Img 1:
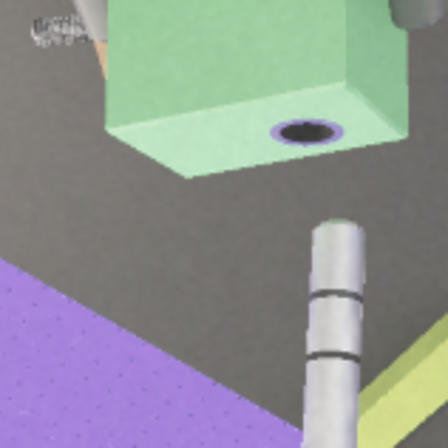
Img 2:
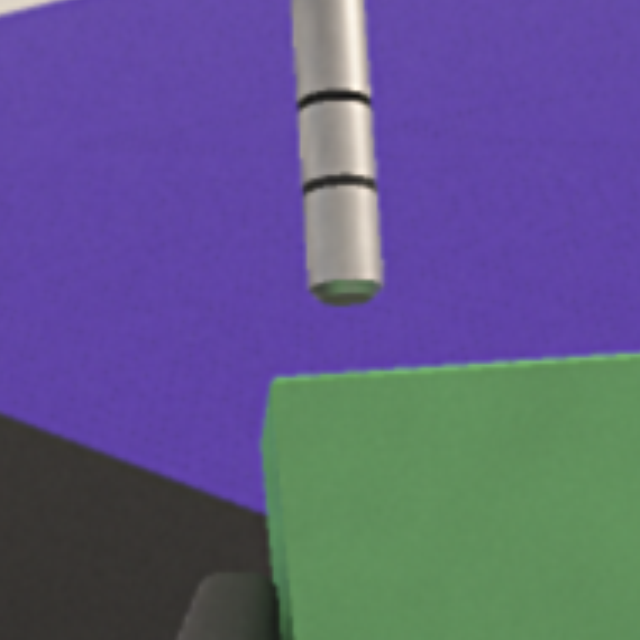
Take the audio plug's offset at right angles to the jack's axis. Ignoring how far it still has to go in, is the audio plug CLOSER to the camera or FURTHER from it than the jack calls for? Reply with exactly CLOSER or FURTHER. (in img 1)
FURTHER
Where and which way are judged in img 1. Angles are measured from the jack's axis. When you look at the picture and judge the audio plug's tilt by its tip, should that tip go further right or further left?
The tip should go further left.
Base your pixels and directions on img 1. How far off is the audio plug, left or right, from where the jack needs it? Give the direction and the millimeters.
3.8 mm right
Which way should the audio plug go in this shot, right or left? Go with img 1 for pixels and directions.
It should go left.
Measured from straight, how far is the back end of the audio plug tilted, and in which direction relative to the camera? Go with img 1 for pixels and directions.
3°, toward the camera
